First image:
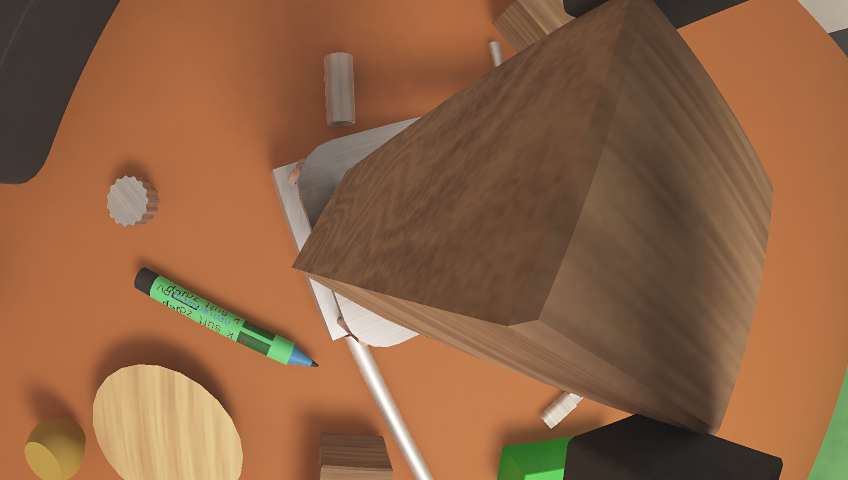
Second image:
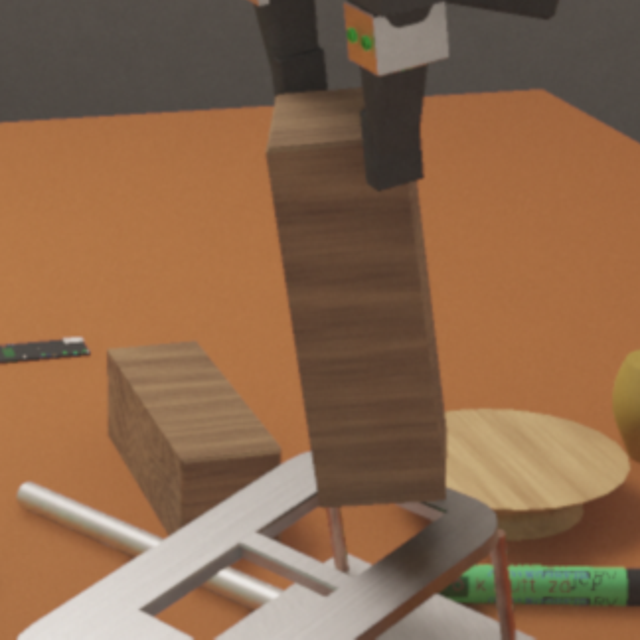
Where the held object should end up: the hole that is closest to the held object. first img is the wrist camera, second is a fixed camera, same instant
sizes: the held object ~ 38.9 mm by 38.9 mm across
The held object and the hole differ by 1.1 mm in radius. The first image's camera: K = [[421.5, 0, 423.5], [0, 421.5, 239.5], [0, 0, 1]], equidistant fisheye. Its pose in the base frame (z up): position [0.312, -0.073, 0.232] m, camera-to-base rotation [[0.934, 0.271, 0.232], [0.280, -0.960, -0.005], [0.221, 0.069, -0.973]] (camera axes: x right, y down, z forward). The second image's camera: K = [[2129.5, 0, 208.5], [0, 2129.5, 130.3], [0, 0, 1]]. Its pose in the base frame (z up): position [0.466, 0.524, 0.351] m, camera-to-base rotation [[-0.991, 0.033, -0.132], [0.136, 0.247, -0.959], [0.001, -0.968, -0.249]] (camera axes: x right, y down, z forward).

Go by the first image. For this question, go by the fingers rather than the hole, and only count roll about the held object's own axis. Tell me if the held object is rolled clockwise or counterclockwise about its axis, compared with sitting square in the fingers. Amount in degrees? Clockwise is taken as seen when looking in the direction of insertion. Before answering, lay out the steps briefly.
Across its leading end, its midline runs from (340, 291) to (388, 202)
Square in the fingers, that would run from (365, 297) to (364, 195)
So it's rolled about 30° clockwise
So: Clockwise, 30°
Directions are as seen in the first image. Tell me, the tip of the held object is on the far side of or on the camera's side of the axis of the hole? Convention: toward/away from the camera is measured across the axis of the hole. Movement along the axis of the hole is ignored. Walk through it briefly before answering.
The first image: leading end at (364, 246), hole at (397, 232)
The second image: leading end at (385, 470), hole at (350, 521)
Let g be the gap along the axis, d the offset away from the first image's camera, and s the offset downward in the first image
s ≈ 5.3 mm
In the first image it looks -12.0 mm out along the axis: 0.35 g + 0.94 d - 0.04 s = -12.0
In the second image it looks 14.1 mm out along the axis: 0.84 g - 0.21 d + 0.5 s = 14.1
Solving: g = 9.6 mm, d = -16.1 mm
So: Camera's side
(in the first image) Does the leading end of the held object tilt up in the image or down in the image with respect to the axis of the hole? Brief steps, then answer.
Leading end at (364, 246)
50 mm back along its center line: (422, 243)
If it were straight, that would be at (420, 249)
The difference has a component of 6.5 px up in the image
At about 4.06 px/mm, that's 6.5 / 4.06 = 1.6 mm
Its tail end leans asin(1.6 / 50) = 2° that way, so its leading end points down in the image
So: Down
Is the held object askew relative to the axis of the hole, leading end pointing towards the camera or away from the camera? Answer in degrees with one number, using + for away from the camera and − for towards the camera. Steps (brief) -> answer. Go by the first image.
If it were straight, the held object would be seen about 16° from end-on
It's seen about 17° from end-on
Its tail end leans 17 - 16 = 1° away from the camera, so its leading end points towards the camera
So: -1
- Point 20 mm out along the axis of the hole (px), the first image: (417, 231)
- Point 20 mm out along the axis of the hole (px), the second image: (343, 466)
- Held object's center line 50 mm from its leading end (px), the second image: (366, 332)
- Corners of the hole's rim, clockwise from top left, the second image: (257, 531), (348, 471), (444, 511), (353, 575)
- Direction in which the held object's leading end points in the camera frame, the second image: [0.15, 0.90, 0.41]
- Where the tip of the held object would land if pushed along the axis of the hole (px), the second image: (388, 496)
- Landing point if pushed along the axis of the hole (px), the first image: (358, 245)
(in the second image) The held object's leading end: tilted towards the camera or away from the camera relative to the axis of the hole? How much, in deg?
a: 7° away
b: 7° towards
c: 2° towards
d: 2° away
d
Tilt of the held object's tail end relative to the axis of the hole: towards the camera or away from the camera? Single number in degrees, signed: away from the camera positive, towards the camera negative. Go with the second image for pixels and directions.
-2
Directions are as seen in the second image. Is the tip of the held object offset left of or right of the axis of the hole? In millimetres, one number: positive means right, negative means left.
12.7
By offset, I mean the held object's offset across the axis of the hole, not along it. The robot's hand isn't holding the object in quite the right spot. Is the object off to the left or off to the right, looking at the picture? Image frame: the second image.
It's off to the right.
